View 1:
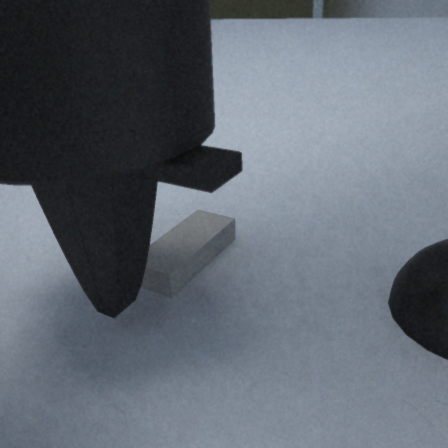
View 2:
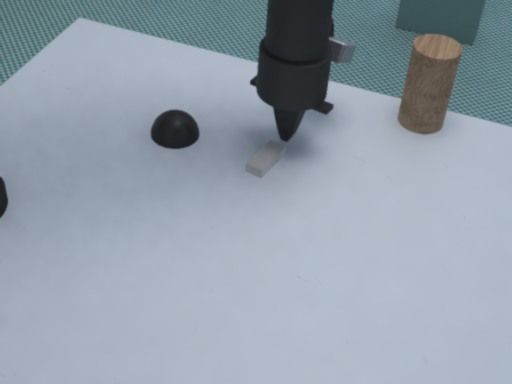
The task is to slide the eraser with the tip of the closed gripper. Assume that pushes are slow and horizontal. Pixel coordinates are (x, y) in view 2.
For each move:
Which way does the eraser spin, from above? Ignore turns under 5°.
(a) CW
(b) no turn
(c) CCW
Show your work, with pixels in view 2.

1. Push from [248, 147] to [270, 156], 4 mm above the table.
Center of mass: [265, 158]
Looking along the push, its line passes 7 mm left of the center of mass.
Pushing on the left turns it clockwise.
Answer: a
